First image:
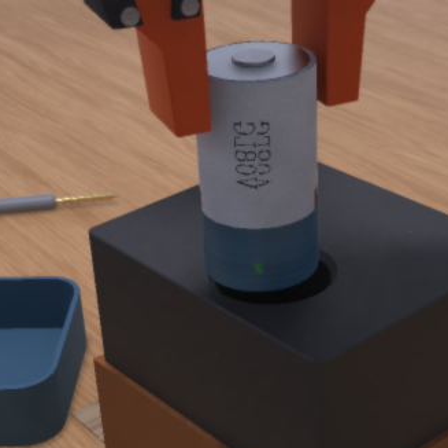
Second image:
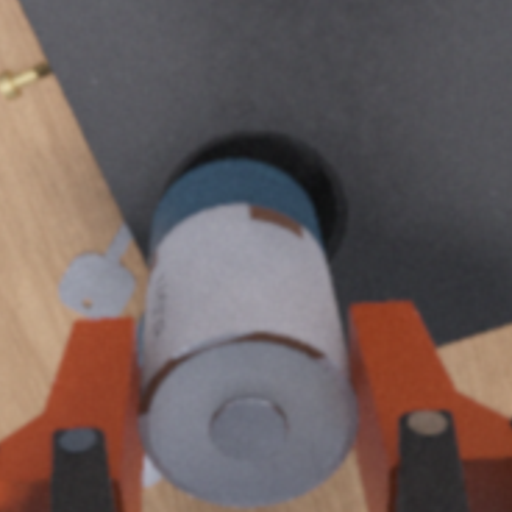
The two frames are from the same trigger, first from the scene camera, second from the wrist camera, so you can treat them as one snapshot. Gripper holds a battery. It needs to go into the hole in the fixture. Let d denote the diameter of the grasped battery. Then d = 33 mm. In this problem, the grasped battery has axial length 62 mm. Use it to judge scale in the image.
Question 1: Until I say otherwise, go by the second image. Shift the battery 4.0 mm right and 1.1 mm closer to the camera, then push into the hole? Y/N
Yes. It's already straight, so go ahead.

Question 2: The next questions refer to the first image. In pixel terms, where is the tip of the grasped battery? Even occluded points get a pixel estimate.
[261, 263]

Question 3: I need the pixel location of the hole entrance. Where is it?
[272, 270]

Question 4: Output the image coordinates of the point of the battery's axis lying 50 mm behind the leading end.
[255, 100]

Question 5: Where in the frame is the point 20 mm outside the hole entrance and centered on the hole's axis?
[270, 209]

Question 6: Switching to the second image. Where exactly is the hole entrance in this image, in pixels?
[252, 219]

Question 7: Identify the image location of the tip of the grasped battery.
[234, 235]

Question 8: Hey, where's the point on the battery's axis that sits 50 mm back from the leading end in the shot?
[245, 382]

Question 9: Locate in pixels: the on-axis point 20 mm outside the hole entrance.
[258, 267]

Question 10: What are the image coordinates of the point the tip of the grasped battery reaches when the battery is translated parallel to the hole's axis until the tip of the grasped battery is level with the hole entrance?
[233, 226]

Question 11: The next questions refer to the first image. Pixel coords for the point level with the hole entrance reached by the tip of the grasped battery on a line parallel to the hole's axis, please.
[262, 275]
